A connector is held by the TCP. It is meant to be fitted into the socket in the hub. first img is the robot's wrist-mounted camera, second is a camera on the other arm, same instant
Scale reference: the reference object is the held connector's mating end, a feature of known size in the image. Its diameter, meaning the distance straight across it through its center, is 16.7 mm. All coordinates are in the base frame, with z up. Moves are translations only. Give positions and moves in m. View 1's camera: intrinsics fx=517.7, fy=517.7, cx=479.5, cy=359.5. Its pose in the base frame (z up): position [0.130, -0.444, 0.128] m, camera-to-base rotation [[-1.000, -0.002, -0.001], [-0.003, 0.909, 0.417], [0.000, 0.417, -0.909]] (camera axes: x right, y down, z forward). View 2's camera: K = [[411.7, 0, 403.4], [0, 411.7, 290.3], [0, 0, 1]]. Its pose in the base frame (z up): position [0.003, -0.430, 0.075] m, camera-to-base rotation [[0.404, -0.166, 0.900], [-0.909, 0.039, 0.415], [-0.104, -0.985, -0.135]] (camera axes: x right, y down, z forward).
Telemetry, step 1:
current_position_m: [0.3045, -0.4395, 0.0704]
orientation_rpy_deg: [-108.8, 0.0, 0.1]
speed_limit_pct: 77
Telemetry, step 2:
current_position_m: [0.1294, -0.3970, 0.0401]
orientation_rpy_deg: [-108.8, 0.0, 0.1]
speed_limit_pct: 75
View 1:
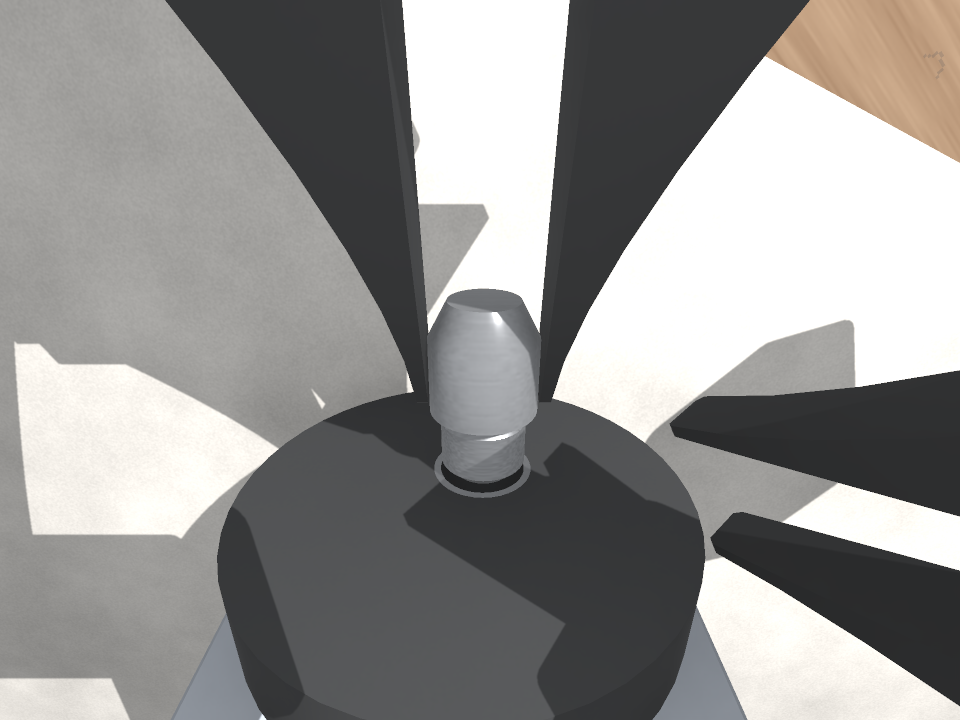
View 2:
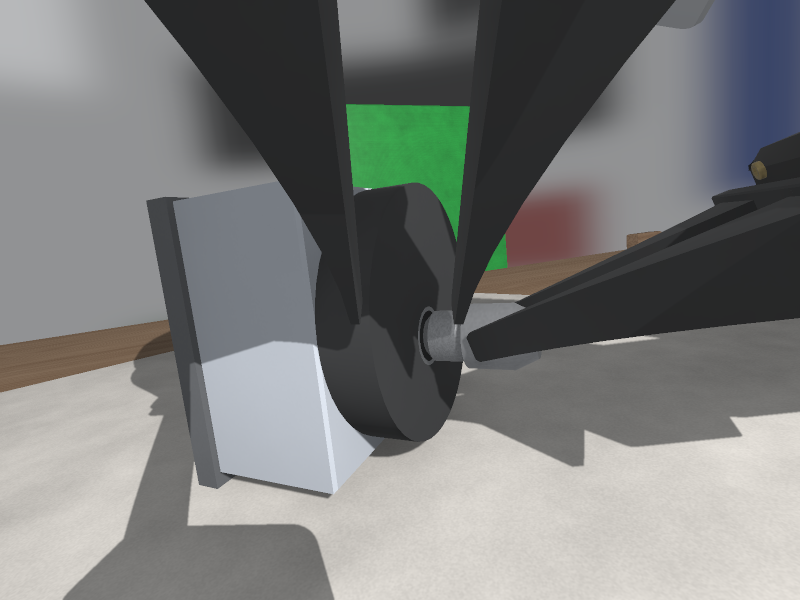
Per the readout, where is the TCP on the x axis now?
0.1294
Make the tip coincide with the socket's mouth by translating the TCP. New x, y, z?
[0.1295, -0.3968, 0.0401]
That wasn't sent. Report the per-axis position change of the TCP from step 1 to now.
[-0.1751, 0.0425, -0.0303]
